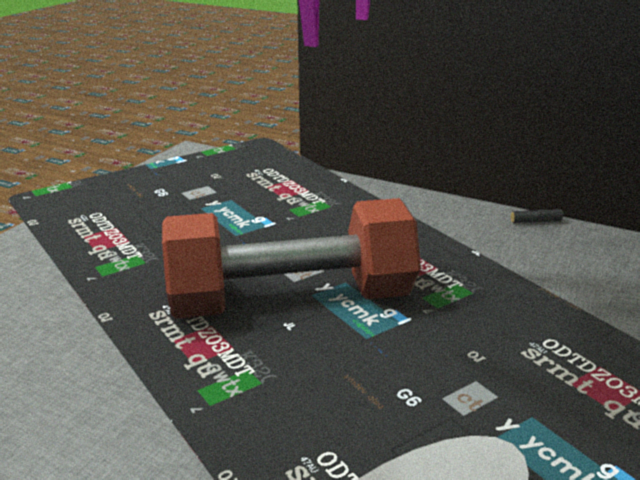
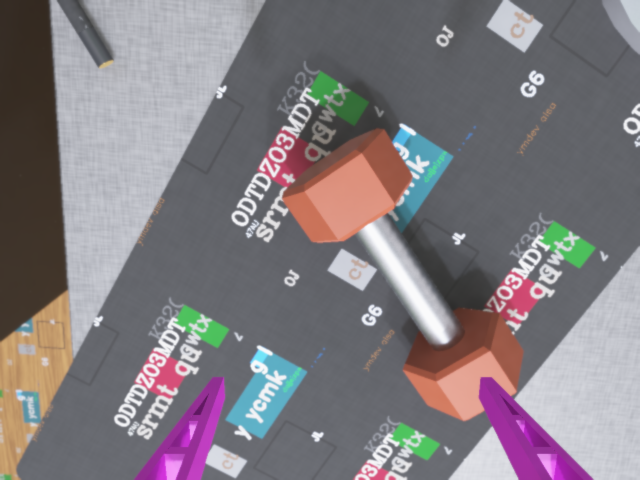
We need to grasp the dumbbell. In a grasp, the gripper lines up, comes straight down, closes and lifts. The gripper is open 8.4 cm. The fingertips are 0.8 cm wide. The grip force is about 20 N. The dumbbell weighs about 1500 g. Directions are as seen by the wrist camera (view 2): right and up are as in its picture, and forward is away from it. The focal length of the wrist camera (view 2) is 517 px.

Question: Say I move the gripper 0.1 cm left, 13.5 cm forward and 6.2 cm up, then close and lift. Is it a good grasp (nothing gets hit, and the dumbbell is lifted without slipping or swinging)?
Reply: No.
